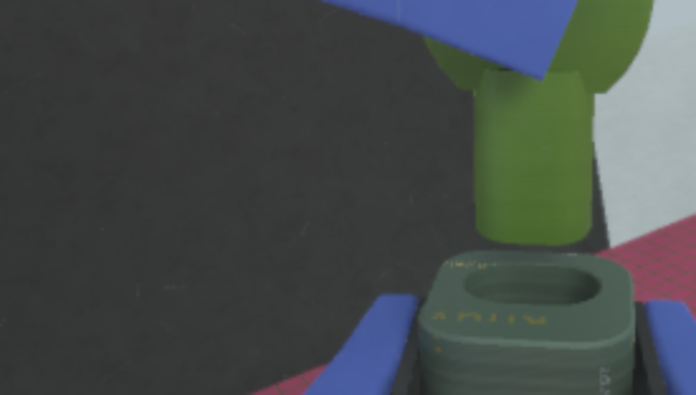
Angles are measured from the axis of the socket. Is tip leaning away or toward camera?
away
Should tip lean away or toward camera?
toward
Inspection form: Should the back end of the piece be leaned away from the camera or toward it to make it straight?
The back end should be leaned 3.3° away from the camera.
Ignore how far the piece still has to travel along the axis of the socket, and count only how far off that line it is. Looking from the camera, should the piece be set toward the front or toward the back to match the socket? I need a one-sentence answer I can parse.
It should be set toward the front.
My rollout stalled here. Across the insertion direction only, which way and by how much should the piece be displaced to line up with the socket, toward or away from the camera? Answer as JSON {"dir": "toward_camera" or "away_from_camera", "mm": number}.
{"dir": "toward_camera", "mm": 6}
